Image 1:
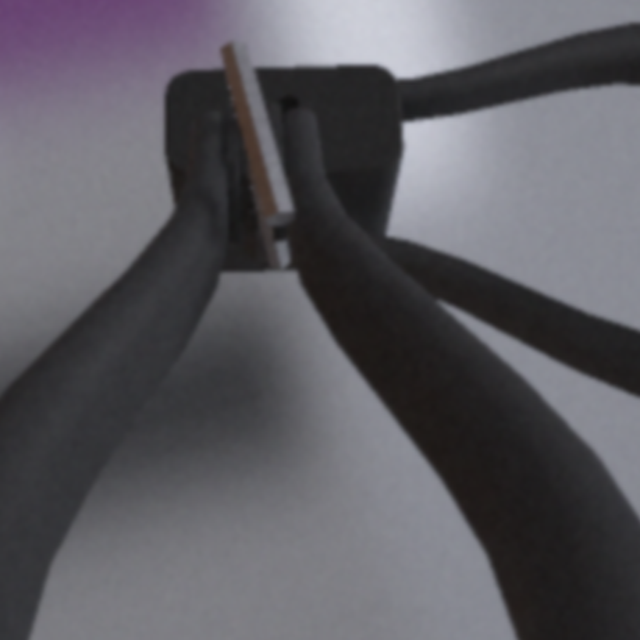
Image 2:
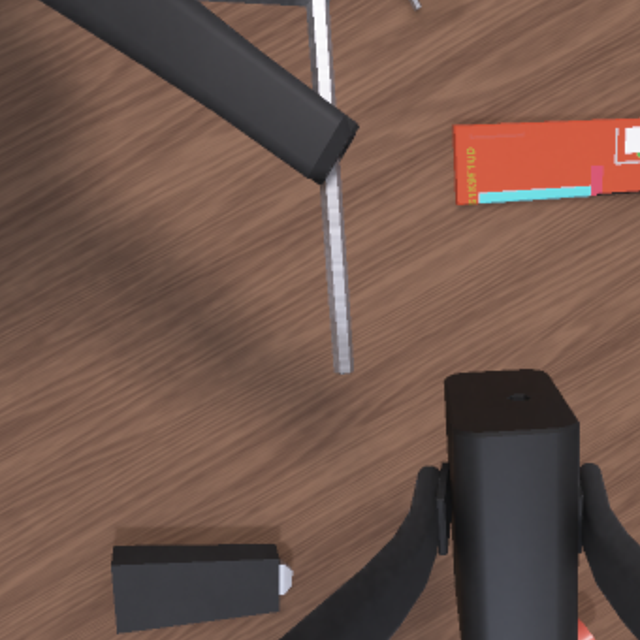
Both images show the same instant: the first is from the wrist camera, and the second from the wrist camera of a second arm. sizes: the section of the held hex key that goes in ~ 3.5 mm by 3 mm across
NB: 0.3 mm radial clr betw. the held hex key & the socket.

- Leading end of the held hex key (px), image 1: [279, 259]
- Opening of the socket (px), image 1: [287, 104]
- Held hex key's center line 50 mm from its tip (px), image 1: [243, 94]
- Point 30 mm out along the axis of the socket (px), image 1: [289, 4]
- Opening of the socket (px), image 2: [519, 397]
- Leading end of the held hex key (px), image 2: [344, 372]
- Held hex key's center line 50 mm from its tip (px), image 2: [320, 46]
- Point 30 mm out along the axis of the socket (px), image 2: [516, 215]
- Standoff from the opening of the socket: 0.0054 m
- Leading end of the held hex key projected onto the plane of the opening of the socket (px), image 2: [347, 403]
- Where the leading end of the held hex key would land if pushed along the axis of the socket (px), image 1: [279, 272]
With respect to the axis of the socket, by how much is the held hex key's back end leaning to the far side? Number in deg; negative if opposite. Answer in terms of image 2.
5
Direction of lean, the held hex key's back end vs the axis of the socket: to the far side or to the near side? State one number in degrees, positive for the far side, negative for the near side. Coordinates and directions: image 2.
5
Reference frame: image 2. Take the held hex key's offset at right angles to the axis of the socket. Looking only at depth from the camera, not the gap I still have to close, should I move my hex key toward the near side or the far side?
Toward the near side.
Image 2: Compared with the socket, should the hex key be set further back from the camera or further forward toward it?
Further forward
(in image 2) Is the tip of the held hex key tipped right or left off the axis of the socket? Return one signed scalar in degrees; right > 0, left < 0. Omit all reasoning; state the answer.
-1
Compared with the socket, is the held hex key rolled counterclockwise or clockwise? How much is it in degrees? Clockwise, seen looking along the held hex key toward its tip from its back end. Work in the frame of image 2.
Unclear from this view: somewhere between 4° clockwise and 27° counterclockwise. I'd look again from closer, or from another side.
